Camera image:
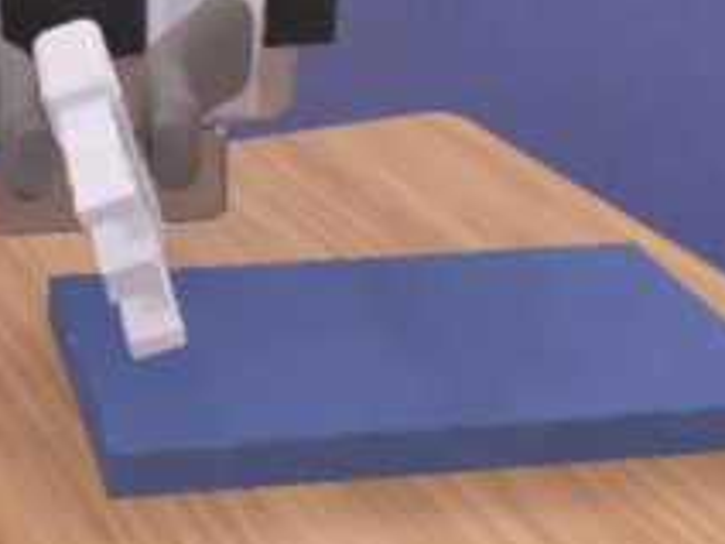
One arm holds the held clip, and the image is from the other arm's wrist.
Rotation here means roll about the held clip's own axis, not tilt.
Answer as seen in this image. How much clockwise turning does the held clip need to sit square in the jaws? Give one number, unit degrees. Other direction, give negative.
17
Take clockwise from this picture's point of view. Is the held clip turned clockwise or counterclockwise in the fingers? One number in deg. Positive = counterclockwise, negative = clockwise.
17
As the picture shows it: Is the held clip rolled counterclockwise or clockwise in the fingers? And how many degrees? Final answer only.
Counterclockwise, 17°
